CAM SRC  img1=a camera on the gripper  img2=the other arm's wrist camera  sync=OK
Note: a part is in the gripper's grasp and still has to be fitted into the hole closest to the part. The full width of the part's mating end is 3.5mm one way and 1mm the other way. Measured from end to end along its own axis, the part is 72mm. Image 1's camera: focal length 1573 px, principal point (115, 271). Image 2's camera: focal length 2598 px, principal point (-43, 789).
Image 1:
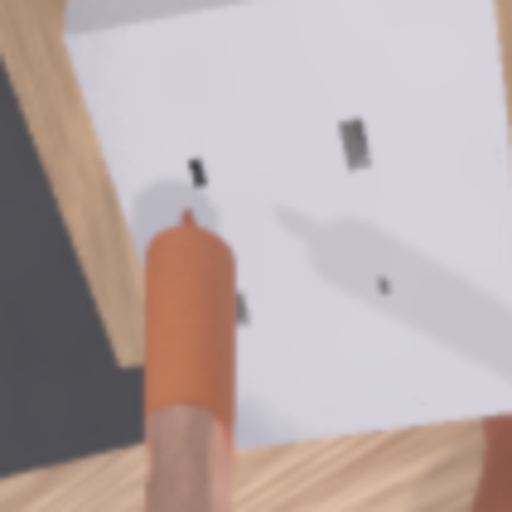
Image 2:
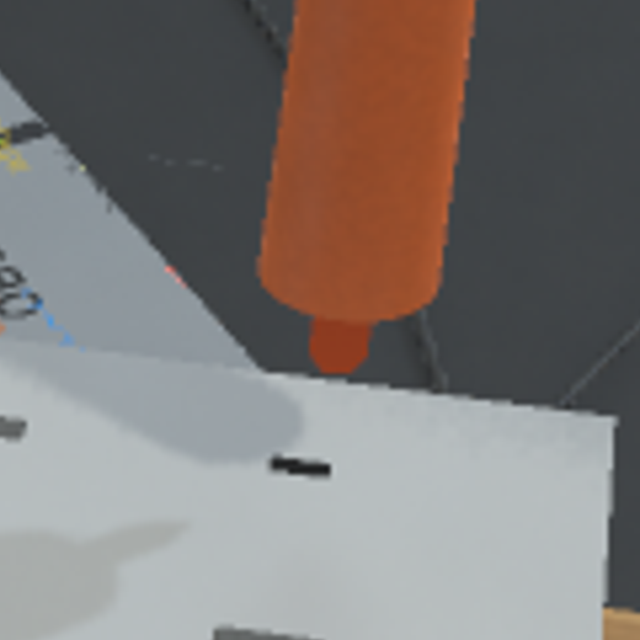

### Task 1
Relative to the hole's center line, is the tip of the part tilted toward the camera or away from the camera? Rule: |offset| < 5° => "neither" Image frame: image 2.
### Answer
neither
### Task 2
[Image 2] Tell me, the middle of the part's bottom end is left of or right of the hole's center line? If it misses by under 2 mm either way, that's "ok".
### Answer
ok
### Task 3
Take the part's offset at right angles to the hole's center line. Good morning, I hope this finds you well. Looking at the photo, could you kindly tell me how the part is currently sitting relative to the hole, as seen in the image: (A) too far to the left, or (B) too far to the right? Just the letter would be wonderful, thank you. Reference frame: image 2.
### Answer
B
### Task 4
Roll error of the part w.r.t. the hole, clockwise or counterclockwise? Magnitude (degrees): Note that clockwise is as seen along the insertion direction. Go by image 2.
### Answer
Unclear from this view: somewhere between 17.0° clockwise and 17.0° counterclockwise. A closer look or another angle would help.
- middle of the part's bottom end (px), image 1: (191, 214)
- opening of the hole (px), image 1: (197, 172)
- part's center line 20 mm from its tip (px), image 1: (190, 359)
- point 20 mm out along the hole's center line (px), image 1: (197, 307)
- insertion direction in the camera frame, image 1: [0.04, -0.69, 0.72]
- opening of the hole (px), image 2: (300, 467)
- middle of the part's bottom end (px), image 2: (335, 370)
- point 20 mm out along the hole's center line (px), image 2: (332, 213)
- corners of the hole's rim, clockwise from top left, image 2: (270, 455), (332, 464), (329, 479), (267, 470)
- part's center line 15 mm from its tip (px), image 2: (362, 170)
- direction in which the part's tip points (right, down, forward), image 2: [0.00, 0.66, 0.75]
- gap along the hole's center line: 8.0 mm
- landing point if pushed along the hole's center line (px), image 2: (322, 466)
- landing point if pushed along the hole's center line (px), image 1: (191, 163)
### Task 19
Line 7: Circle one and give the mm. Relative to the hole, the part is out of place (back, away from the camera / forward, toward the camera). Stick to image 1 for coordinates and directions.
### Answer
Forward, toward the camera, 1.3 mm
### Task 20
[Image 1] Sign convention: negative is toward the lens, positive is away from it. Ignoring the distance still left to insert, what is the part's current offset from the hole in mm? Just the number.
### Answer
-1.3
